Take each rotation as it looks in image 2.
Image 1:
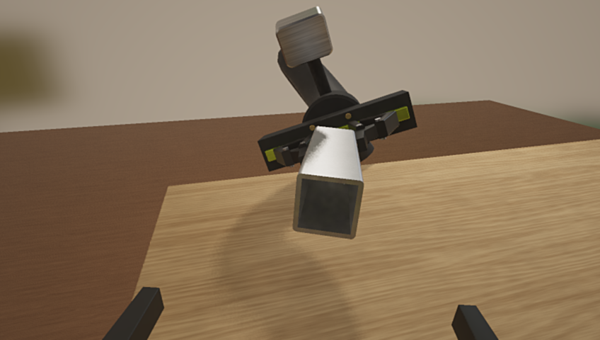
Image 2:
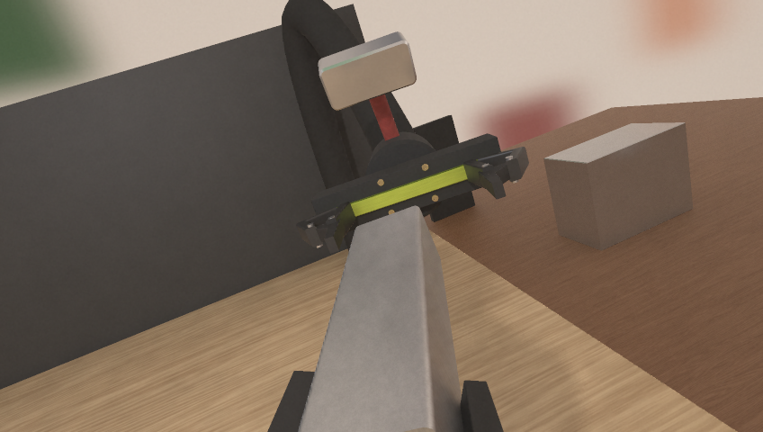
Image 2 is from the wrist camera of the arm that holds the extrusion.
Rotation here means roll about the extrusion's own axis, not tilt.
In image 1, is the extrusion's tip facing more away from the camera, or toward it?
Toward
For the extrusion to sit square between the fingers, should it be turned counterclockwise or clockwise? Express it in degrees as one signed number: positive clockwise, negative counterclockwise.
+24
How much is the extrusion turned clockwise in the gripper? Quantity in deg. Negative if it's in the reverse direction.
-24
